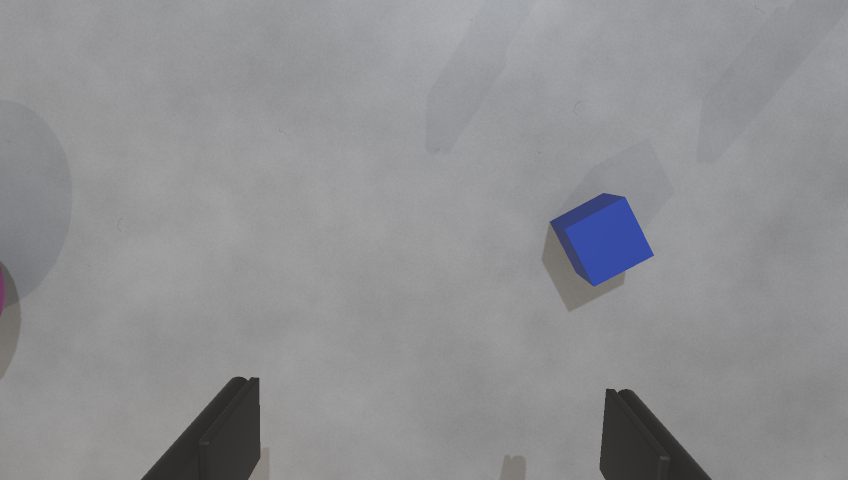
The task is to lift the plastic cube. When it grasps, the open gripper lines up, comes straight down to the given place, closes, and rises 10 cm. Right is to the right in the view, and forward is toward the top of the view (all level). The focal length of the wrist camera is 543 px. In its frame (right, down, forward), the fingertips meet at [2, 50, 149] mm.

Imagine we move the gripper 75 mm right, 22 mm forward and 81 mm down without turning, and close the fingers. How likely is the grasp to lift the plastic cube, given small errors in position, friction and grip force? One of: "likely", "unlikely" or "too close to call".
too close to call

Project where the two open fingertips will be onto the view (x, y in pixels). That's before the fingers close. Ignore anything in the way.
[498, 277] and [724, 285]
